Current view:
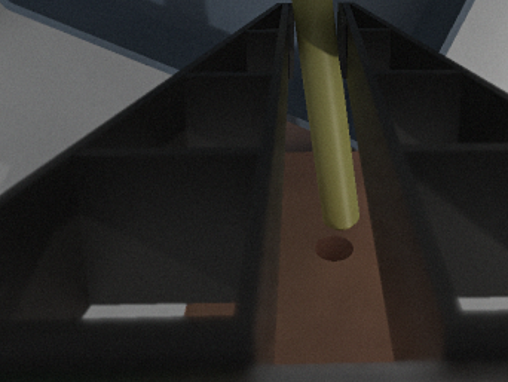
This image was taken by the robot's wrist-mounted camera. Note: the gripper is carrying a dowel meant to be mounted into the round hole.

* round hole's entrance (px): (334, 248)
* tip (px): (341, 222)
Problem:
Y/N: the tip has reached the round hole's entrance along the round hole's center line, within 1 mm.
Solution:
no
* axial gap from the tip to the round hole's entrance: 6.0 mm
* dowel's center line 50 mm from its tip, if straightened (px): (343, 65)
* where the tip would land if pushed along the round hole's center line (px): (341, 240)
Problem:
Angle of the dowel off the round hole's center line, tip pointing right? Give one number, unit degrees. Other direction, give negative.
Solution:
7
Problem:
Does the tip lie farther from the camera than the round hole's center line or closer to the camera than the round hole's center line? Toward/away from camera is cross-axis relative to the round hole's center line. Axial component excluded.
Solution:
farther
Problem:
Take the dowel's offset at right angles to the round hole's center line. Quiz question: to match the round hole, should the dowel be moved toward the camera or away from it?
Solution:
Toward it
